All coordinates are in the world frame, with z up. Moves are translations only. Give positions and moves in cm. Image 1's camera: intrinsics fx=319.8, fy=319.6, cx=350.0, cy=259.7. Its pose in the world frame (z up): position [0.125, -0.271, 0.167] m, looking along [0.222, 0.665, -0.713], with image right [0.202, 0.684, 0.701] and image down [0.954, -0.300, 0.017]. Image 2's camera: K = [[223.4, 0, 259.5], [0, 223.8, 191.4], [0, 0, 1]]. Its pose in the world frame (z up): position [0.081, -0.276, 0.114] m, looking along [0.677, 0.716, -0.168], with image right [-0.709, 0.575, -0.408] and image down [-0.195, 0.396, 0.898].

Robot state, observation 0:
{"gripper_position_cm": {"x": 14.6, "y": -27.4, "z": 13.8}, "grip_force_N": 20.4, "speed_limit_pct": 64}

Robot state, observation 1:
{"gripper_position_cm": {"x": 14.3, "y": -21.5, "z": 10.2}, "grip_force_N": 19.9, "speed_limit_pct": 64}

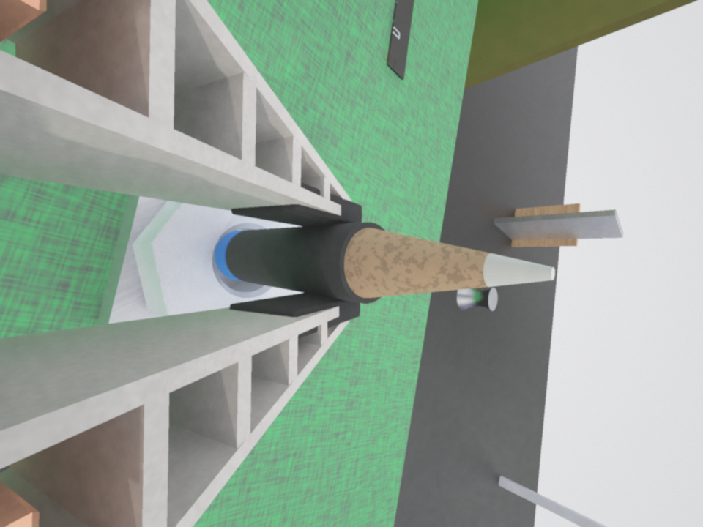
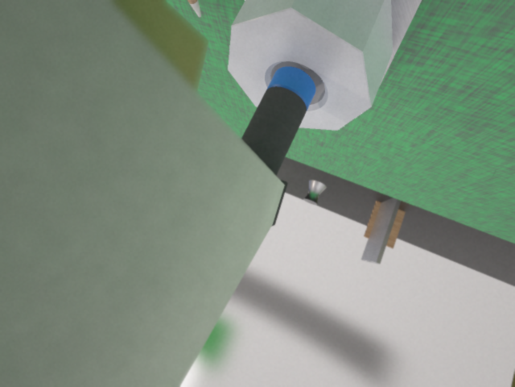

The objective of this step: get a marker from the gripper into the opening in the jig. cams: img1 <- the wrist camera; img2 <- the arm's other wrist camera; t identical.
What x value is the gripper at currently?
14.3
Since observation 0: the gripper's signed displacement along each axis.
{"x": -0.3, "y": 5.9, "z": -3.6}
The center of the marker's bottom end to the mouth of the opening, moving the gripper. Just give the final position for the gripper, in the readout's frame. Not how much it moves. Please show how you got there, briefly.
Now at {"x": 14.3, "y": -21.5, "z": 10.2}
Move by {"x": 0.4, "y": 0.5, "z": -0.2}
x: 14.3 + 0.4 = 14.7
y: -21.5 + 0.5 = -21.0
z: 10.2 - 0.2 = 10.0
So: {"x": 14.7, "y": -21.0, "z": 10.0}
